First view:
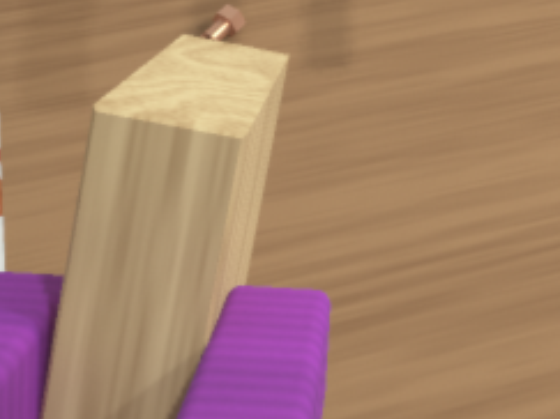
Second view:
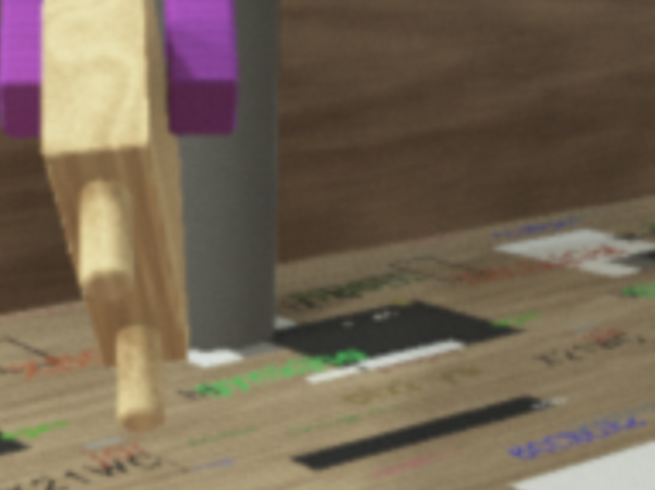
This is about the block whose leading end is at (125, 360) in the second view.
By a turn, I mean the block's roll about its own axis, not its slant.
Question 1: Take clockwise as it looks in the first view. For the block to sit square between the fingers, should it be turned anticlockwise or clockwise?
anticlockwise

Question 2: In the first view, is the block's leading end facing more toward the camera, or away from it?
away

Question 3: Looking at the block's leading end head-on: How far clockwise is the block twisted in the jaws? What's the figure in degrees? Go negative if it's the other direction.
-8

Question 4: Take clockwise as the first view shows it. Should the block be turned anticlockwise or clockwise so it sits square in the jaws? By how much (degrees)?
anticlockwise, 8°

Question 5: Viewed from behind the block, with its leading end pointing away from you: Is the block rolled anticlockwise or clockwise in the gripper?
clockwise
